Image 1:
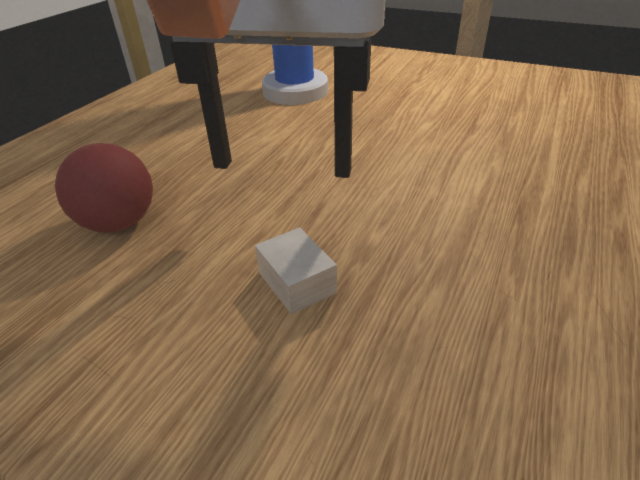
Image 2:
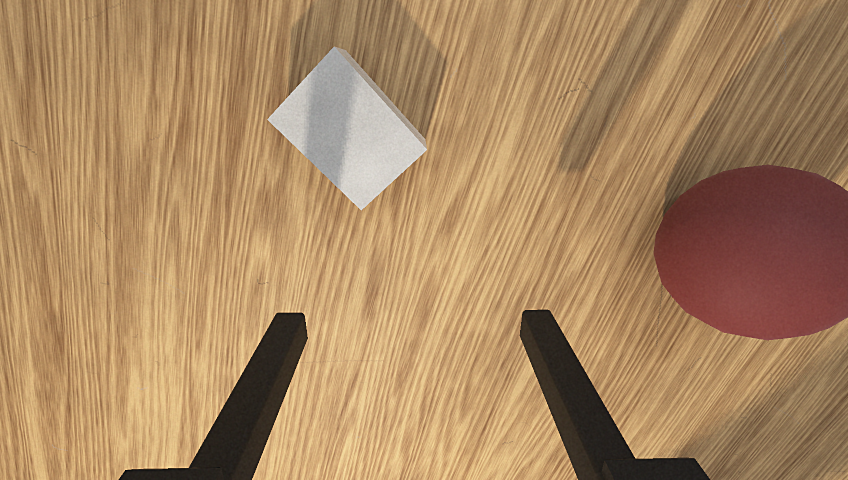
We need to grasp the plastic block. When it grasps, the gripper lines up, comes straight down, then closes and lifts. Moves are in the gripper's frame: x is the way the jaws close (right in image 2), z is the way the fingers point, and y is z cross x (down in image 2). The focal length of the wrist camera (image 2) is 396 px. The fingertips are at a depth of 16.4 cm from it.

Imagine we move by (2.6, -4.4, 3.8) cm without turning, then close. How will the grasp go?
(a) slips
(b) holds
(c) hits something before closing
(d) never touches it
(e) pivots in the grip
c
